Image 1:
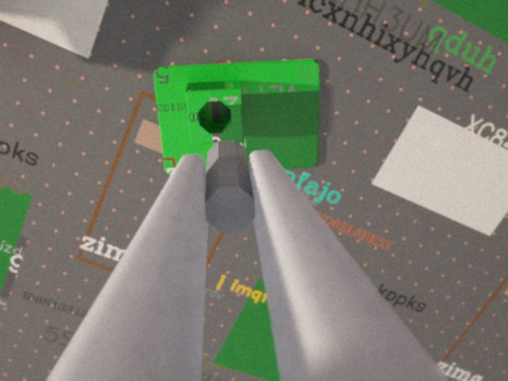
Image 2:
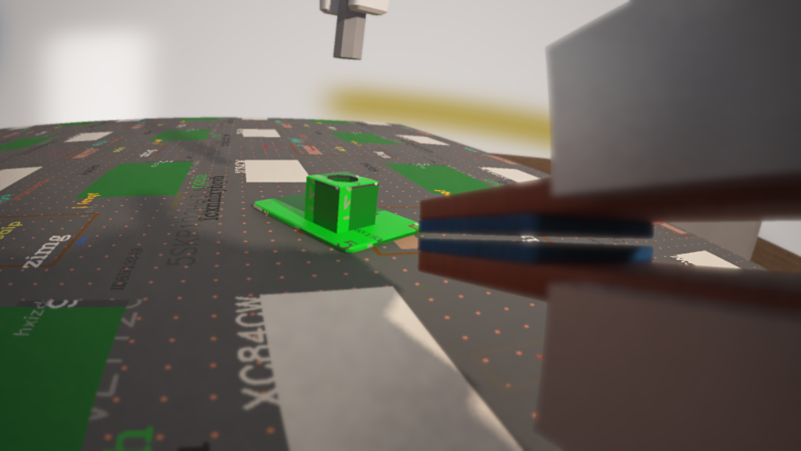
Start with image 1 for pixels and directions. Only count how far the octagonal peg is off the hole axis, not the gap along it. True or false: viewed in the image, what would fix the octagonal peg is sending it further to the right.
False

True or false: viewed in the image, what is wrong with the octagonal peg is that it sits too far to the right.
True

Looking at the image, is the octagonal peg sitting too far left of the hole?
No
